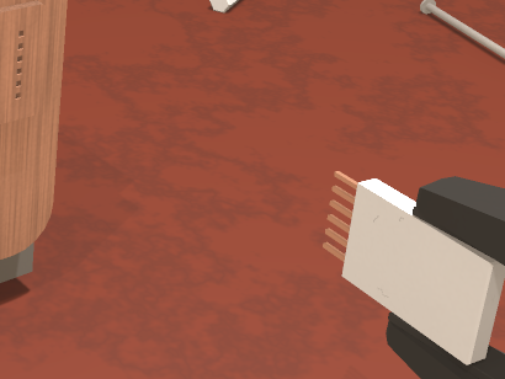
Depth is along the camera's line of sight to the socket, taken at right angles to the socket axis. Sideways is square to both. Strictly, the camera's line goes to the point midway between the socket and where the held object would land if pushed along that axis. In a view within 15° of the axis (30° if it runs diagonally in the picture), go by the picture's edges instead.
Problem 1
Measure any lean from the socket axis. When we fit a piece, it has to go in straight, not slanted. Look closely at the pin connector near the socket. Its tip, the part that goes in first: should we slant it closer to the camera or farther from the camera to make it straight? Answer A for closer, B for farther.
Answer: A
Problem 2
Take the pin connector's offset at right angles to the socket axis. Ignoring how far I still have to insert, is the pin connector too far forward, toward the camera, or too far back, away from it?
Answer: It's too far back.
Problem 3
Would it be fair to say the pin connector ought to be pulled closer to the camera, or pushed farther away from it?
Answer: pulled
